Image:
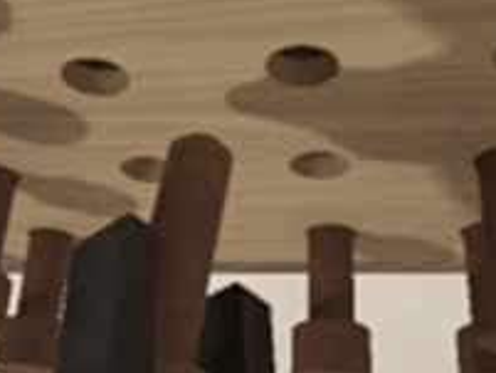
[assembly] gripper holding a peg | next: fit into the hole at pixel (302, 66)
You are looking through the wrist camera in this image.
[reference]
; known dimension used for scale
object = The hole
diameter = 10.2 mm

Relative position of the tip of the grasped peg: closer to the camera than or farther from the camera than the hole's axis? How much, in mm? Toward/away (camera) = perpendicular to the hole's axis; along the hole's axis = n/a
Farther, 6.1 mm

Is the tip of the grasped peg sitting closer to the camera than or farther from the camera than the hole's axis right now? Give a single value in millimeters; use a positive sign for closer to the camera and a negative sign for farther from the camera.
-6.1

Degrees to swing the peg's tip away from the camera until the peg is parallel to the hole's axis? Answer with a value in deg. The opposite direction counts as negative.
-6

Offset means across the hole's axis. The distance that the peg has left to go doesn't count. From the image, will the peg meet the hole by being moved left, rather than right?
No

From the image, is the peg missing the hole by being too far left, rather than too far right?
Yes
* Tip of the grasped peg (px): [202, 146]
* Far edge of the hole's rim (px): [299, 86]
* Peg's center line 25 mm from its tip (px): [164, 314]
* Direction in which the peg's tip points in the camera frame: [0.18, -0.81, 0.56]
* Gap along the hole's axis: 9.7 mm
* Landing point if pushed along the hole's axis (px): [207, 86]
